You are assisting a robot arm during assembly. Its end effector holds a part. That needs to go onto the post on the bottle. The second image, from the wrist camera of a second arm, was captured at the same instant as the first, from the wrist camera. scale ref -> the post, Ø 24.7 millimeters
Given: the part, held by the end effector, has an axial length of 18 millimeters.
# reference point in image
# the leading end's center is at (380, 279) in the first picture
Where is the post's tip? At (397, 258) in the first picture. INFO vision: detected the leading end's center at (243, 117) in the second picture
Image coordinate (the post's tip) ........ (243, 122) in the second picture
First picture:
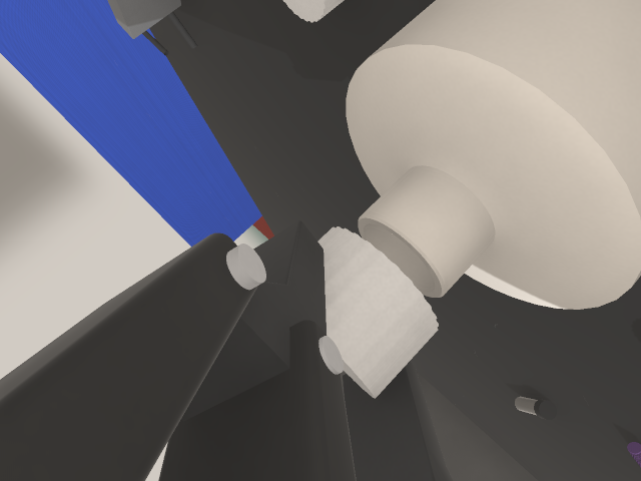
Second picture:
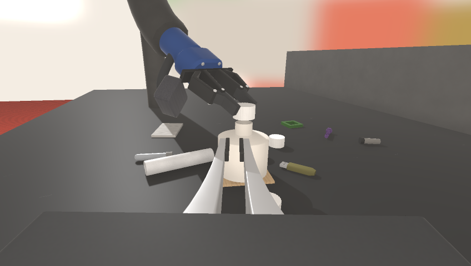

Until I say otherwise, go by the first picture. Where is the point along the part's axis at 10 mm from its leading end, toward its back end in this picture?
(348, 312)
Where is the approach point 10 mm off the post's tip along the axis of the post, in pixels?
(366, 290)
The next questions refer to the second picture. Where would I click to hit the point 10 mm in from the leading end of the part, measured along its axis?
(244, 110)
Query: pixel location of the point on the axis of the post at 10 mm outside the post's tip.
(244, 115)
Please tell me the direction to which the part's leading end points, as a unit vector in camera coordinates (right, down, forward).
[-0.02, 0.95, 0.31]
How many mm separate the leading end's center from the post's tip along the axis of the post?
6 mm
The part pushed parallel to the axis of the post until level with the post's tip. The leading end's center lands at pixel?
(243, 121)
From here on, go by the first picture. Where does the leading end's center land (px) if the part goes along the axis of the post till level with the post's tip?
(399, 260)
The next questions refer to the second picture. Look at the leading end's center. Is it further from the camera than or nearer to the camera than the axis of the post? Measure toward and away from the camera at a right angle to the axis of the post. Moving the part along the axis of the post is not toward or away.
Further
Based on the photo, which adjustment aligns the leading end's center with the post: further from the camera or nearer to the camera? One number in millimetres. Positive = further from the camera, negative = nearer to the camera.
-1
